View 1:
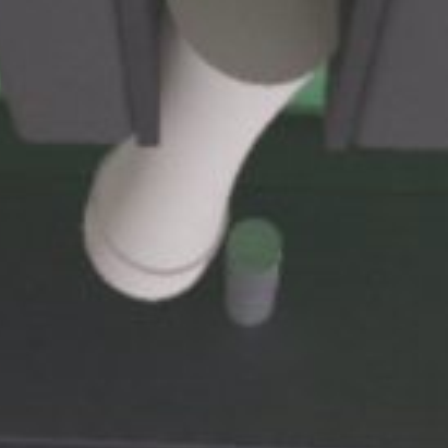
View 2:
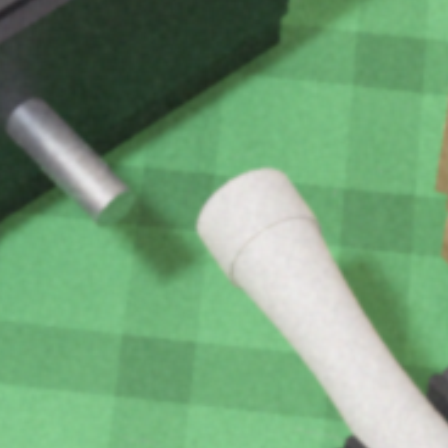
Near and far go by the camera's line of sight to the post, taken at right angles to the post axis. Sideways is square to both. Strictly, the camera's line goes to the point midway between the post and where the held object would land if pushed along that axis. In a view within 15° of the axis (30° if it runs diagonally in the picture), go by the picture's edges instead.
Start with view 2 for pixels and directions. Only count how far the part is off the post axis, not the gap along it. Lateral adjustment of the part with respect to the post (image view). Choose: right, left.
Left

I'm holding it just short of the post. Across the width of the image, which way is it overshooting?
To the right.

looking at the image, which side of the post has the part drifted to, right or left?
right

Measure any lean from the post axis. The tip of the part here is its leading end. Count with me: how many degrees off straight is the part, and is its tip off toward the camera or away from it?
8 degrees, away from the camera.

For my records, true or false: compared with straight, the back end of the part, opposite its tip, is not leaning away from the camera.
True

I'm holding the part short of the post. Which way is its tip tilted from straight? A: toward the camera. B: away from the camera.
B

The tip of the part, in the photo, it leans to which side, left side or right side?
right

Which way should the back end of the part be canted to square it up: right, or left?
It should be canted right.

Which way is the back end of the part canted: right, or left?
It's canted left.
